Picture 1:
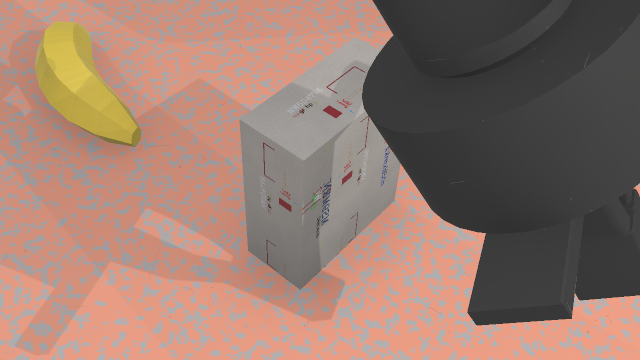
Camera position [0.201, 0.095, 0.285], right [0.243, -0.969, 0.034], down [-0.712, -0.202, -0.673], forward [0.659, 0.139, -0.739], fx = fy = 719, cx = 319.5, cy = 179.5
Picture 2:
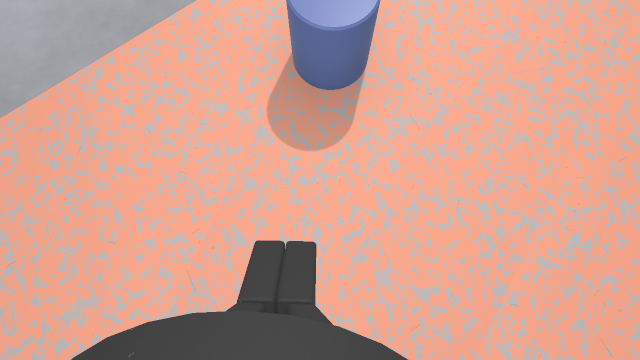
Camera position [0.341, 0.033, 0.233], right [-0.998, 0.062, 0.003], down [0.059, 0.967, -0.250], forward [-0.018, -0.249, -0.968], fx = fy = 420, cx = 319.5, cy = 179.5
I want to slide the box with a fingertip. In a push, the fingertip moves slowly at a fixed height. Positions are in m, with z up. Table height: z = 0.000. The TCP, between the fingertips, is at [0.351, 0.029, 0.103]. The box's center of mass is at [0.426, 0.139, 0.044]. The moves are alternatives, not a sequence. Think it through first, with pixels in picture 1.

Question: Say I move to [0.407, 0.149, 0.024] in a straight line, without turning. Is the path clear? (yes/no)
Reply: Path of the gripper's tip: [621, 274] to [296, 219]
Height above the table: 0.103 m to 0.024 m
After 0.086 m, the body of the gripper hits the box at [258, 131].
Answer: no

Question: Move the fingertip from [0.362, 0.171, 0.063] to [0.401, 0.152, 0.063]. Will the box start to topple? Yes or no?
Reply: Center of mass: [327, 165]
Path: [210, 230] to [286, 169]
The push is 0.063 m up, and the edge of the base is 0.037 m past the center of mass.
Tipping takes table friction over about 0.6, and most tables have less.
Answer: No

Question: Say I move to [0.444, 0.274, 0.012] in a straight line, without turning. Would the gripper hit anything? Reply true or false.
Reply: Path of the gripper's tip: [621, 274] to [89, 133]
Height above the table: 0.103 m to 0.012 m
After 0.094 m, a finger hits the box at [316, 152].
Answer: true
